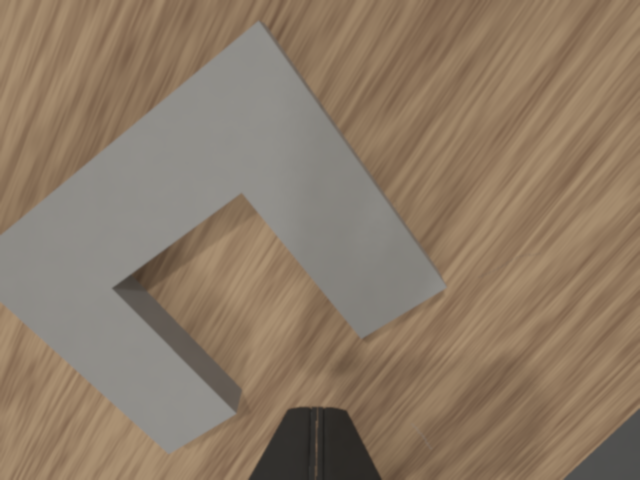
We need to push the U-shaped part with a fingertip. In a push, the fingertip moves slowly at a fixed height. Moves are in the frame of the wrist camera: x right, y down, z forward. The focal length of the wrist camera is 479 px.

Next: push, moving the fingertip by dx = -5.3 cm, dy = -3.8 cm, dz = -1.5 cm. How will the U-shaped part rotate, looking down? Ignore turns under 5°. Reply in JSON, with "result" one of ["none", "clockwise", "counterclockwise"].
{"result": "clockwise"}
